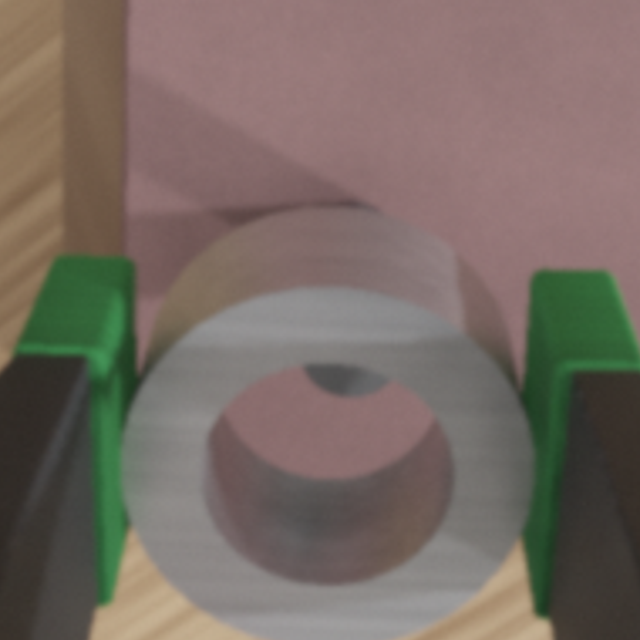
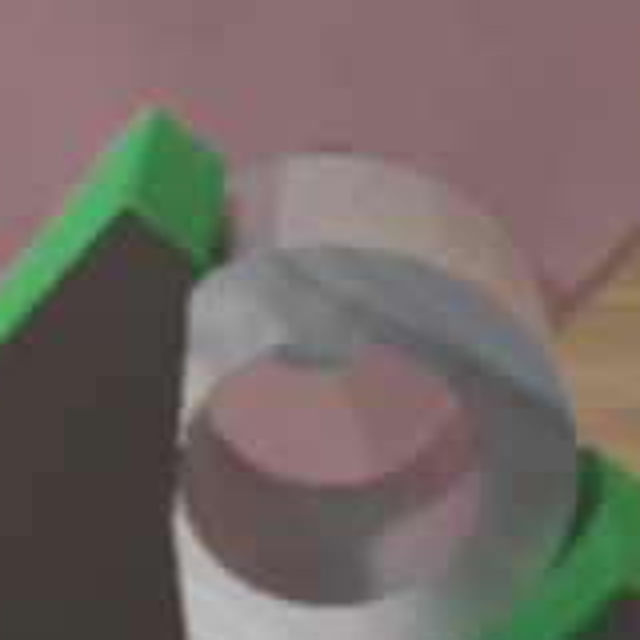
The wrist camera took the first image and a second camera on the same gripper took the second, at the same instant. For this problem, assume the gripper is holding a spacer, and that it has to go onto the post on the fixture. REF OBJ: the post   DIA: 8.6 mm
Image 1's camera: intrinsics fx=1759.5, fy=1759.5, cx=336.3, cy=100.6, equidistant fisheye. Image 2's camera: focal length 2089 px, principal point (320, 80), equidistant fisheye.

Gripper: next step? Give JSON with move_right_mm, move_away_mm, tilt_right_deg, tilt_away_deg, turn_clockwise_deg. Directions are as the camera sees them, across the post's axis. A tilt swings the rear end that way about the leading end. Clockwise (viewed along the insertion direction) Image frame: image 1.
{"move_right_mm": 1.7, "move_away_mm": 0.2, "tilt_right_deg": 0, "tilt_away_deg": 0, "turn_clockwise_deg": 0}

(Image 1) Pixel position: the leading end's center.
(330, 379)

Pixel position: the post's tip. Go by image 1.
(351, 351)

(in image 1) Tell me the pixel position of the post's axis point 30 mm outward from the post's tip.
(350, 533)

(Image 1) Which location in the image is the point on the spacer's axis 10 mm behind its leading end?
(328, 436)

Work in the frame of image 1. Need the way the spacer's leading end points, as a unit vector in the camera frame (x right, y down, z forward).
[0.01, -0.28, 0.96]

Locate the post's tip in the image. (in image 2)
(313, 313)

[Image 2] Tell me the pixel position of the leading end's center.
(331, 363)

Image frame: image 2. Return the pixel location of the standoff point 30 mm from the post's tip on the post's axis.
(307, 519)

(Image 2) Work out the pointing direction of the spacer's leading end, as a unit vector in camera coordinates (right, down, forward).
[0.01, -0.28, 0.96]

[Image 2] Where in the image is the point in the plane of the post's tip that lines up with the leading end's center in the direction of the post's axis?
(331, 329)

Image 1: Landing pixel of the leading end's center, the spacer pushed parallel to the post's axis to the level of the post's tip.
(331, 349)
